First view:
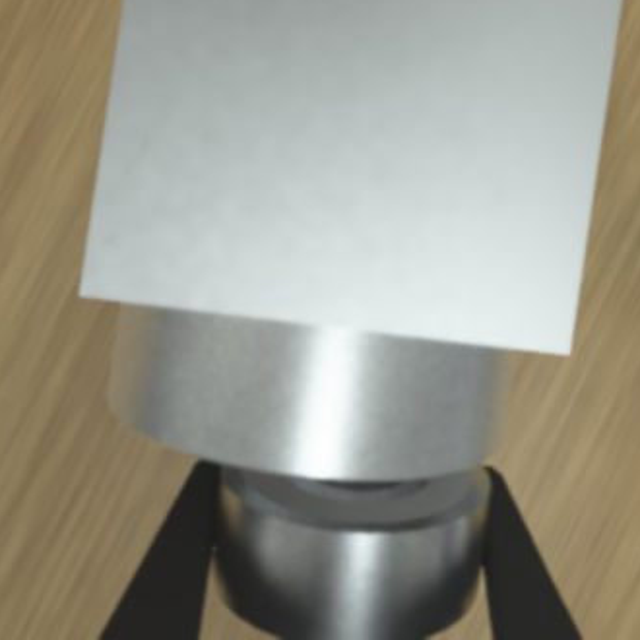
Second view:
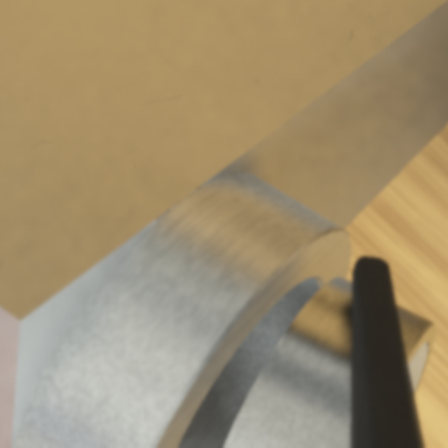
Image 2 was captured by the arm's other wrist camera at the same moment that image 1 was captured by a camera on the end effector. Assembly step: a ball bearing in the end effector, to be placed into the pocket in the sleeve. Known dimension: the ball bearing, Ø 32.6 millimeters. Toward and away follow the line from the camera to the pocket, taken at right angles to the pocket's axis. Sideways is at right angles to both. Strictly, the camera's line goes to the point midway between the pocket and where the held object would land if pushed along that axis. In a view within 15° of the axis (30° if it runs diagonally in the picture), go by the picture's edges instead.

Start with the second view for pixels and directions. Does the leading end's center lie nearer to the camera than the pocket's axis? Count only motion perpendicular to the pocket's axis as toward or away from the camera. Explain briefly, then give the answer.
The second view: leading end at x=281, y=402, pocket at x=249, y=393
The first view: leading end at x=357, y=469, pocket at x=310, y=410
Let g be the gap along the axis, d the offset away from the second view's camera, and s the offset downward in the second view
s ≈ -1.2 mm
In the second view it looks 3.8 mm out along the axis: 0.97 g + 0.24 d = 3.8
In the first view it looks 6.7 mm across the axis (right is positive): -0.84 d - 0.54 s = 6.7
Solving: g = 5.7 mm, d = -7.2 mm
So: yes
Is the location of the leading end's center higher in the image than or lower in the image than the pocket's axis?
higher
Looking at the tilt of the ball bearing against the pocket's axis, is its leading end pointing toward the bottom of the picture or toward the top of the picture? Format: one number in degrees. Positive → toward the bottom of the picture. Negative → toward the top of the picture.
+5
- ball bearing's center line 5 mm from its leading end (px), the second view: x=317, y=421
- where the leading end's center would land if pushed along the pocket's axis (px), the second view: x=243, y=377
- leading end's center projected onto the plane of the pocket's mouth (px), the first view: x=364, y=423
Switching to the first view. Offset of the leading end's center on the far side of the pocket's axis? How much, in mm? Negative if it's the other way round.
-2.6
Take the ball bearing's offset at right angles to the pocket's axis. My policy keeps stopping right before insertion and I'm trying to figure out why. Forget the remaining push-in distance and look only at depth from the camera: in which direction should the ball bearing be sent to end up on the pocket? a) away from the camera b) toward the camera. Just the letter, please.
a
